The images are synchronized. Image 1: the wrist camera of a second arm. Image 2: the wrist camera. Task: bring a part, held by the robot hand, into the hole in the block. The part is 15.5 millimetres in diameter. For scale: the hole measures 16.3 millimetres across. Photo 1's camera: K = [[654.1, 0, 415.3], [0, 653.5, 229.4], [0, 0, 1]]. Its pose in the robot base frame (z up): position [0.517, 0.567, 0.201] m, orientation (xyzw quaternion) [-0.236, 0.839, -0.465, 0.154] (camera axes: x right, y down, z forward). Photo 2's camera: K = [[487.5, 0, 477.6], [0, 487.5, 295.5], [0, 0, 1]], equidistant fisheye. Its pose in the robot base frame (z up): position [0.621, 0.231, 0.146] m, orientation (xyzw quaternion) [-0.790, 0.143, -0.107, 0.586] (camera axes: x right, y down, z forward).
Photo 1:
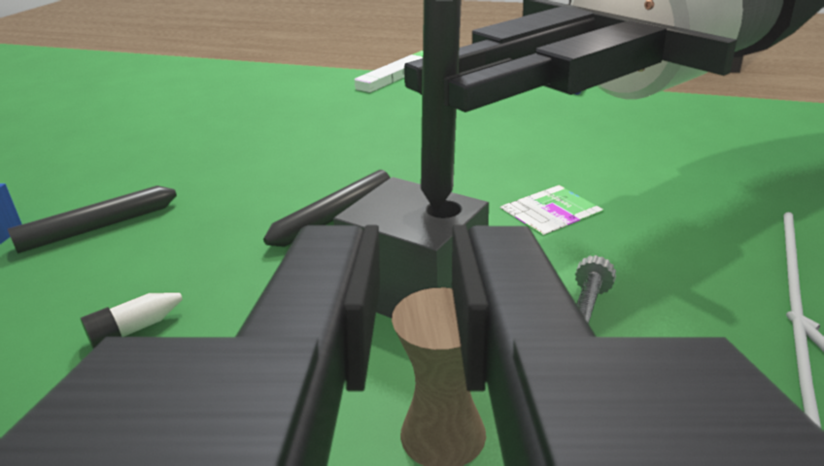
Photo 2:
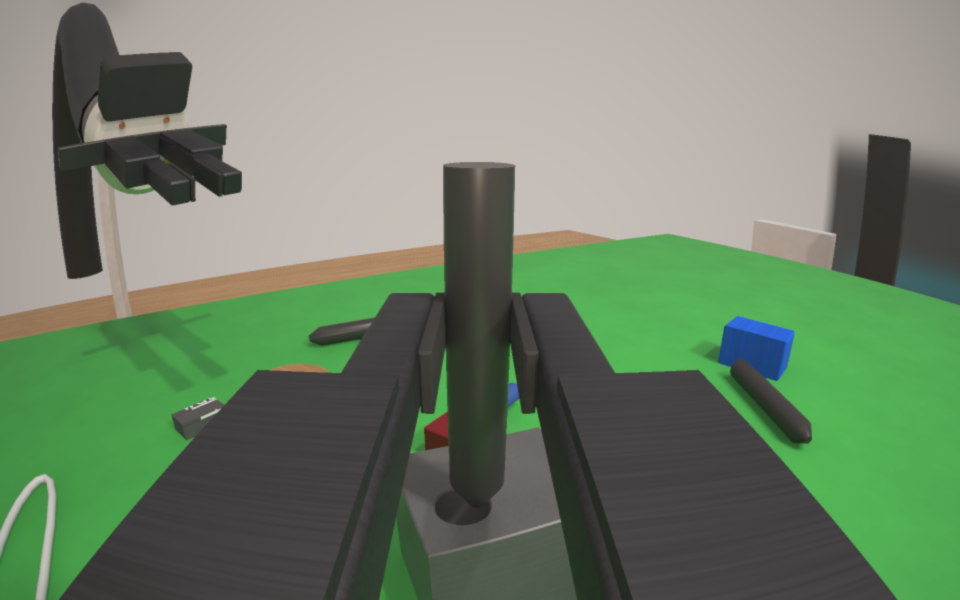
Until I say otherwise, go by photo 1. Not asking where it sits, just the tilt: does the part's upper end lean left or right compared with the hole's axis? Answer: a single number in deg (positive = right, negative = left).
2.8
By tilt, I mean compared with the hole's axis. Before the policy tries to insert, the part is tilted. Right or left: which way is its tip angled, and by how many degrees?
Left, 2.8 degrees
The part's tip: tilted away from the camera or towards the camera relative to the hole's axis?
Towards
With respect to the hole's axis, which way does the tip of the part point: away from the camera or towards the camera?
Towards
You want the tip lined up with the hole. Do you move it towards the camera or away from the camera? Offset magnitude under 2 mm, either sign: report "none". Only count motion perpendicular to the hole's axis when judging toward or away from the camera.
Towards
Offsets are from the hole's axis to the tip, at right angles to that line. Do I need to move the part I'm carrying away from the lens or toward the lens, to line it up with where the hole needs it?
I need to move it toward the lens.
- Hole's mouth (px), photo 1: [443, 208]
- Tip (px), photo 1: [436, 205]
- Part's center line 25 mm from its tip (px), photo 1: [437, 157]
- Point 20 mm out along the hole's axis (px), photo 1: [443, 170]
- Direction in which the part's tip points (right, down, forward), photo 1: [-0.01, 0.88, 0.48]
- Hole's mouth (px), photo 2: [462, 505]
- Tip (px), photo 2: [476, 502]
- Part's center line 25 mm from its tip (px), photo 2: [477, 436]
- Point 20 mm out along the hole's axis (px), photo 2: [461, 451]
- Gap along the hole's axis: 0 mm
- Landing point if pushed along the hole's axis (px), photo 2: [476, 502]
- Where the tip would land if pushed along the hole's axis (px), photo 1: [436, 206]
